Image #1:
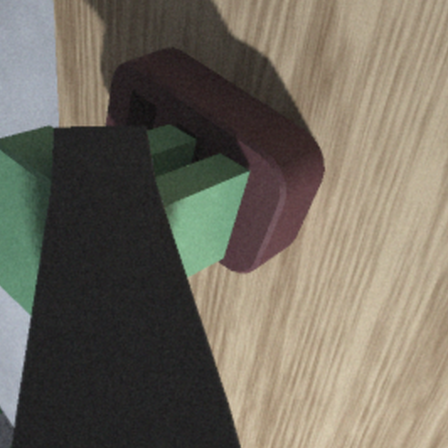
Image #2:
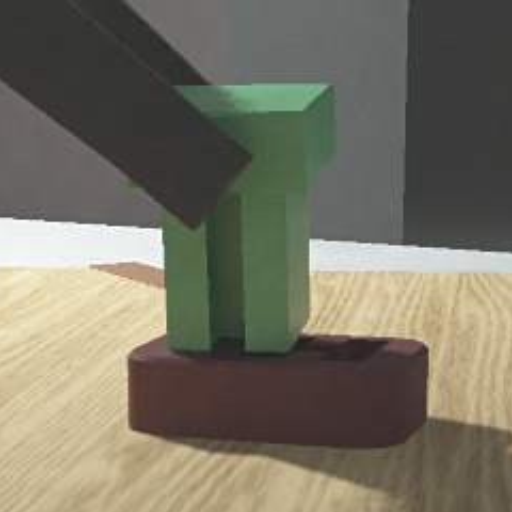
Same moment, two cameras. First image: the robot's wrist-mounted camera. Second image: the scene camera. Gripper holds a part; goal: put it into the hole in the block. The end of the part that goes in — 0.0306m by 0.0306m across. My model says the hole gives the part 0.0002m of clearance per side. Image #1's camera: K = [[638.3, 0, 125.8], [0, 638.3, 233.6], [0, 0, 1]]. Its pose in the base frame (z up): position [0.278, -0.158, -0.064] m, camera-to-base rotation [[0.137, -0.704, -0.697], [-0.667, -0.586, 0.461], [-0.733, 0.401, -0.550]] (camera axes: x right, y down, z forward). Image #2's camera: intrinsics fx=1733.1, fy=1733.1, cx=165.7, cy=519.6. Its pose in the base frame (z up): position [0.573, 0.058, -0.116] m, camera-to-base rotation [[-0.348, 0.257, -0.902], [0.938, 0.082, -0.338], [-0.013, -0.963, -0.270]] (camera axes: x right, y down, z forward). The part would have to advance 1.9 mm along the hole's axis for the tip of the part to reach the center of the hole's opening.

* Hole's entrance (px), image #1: (158, 155)
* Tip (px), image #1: (199, 190)
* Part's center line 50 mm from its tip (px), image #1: (71, 243)
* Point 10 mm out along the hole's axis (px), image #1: (135, 166)
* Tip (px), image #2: (240, 337)
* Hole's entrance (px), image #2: (316, 348)
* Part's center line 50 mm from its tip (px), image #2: (234, 139)
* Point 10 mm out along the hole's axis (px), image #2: (317, 308)
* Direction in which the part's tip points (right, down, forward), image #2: [0.05, 0.92, 0.38]
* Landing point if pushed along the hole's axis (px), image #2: (240, 344)
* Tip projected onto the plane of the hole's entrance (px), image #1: (203, 188)

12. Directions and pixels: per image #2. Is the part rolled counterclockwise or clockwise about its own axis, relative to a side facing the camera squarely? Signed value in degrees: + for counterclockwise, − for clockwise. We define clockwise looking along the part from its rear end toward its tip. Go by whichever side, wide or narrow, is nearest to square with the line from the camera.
-12

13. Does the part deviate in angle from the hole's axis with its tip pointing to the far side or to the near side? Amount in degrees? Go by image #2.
Far side, 7°

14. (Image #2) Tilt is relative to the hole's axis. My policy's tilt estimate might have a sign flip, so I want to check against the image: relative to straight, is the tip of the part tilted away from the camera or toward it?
The tip is tilted away from the camera.

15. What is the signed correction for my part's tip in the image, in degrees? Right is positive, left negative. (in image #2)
-2°

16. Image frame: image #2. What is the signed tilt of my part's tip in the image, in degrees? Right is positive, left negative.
2°

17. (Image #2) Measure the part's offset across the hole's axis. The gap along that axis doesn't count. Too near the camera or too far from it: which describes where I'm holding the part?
Too far from it.

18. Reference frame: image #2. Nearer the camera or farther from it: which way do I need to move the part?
Nearer the camera.

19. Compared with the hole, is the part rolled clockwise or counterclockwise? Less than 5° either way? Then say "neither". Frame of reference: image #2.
Counterclockwise

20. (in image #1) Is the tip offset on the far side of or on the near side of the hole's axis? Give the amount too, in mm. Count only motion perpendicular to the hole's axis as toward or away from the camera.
Near side, 12.4 mm
